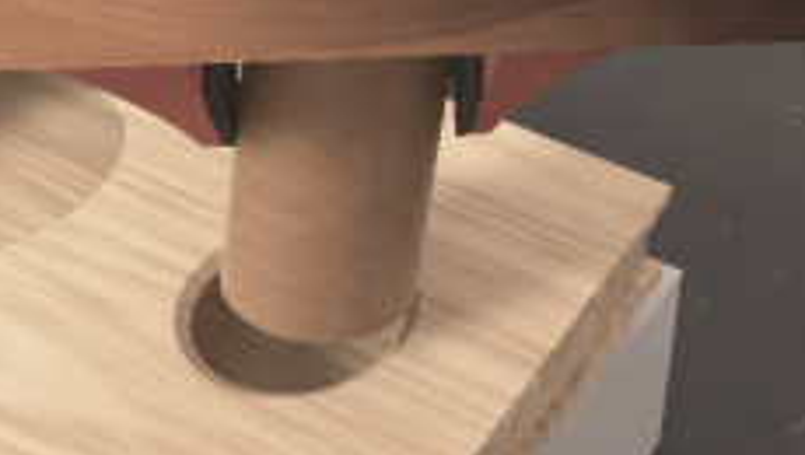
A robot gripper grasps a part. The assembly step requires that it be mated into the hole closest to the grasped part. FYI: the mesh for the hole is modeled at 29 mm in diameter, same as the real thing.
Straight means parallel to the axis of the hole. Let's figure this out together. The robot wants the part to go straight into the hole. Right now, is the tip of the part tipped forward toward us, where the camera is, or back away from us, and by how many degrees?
Forward toward us, 8 degrees.
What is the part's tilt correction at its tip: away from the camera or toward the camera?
The tip needs 8° away from the camera.
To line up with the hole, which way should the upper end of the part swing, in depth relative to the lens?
Toward the lens
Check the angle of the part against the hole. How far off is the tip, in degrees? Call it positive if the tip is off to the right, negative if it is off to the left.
-8°
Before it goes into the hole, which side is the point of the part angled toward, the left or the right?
It's angled toward the left.
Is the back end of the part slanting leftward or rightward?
It slants rightward.
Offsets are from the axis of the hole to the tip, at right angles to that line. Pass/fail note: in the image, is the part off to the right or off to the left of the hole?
Off to the right
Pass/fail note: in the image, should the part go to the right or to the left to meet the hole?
To the left
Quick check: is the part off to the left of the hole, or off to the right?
It's off to the right.
